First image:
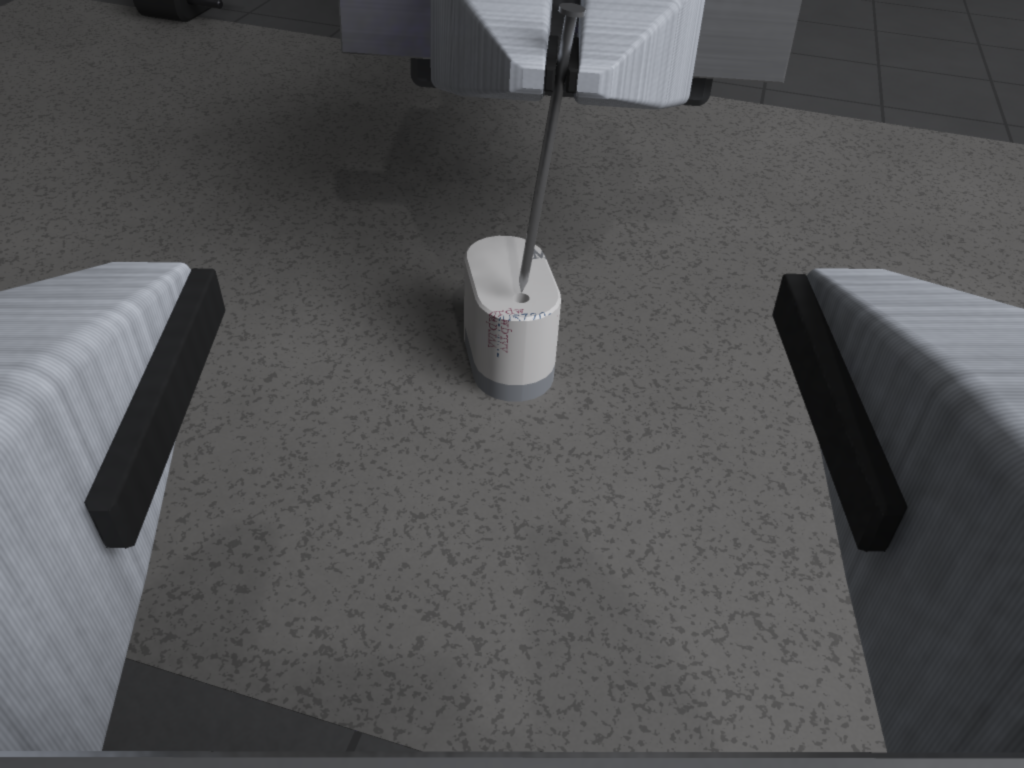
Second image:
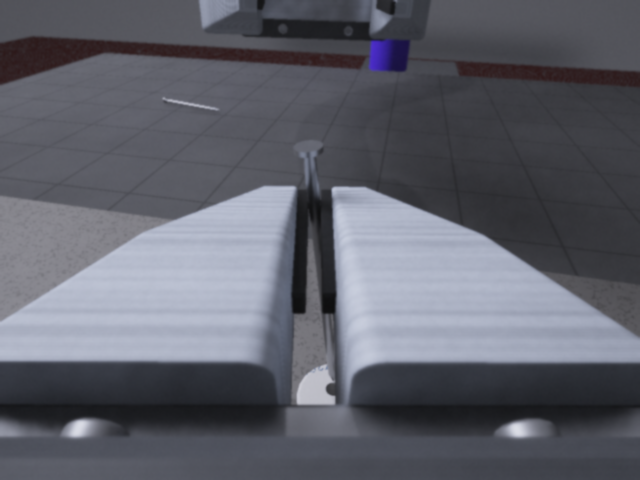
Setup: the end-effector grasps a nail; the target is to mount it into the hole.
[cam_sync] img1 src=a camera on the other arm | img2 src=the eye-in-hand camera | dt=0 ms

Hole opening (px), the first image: (521, 298)
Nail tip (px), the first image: (521, 291)
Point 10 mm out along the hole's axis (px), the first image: (523, 264)
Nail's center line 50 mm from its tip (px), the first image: (556, 97)
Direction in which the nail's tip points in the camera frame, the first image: [-0.14, 0.75, 0.65]
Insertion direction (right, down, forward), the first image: [-0.04, 0.76, 0.65]
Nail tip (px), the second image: (333, 380)
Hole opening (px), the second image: (333, 389)
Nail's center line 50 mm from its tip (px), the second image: (317, 232)
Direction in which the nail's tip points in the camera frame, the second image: [0.08, 0.81, 0.59]
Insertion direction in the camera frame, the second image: [-0.02, 0.81, 0.59]
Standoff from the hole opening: 2 mm
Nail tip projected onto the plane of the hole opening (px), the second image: (333, 386)
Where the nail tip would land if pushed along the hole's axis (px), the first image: (520, 300)
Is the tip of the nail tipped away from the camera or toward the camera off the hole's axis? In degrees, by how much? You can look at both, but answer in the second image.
Away, 0.6 degrees
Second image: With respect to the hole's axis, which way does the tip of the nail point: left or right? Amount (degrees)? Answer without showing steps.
Right, 5.6 degrees
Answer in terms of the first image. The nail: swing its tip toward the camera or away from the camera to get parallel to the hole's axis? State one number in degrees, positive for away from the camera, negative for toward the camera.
0.0
